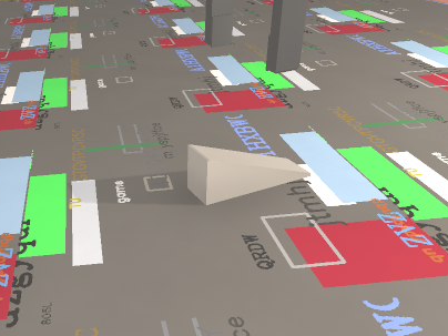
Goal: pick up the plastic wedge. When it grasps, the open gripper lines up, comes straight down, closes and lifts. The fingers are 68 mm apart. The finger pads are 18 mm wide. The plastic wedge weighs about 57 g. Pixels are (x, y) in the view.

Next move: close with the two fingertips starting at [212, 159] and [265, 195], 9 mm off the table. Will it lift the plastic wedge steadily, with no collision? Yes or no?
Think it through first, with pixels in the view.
Way in: clear.
The fingers overlap it by 21 mm from their tips.
Width at the pads: 29 mm
Once gripped, the pads press on it head-on.
Weight: about 57 g
Center of mass: [235, 171], 1 mm horizontally from the middle of where it's gripped
The pads can hold that.
Answer: Yes
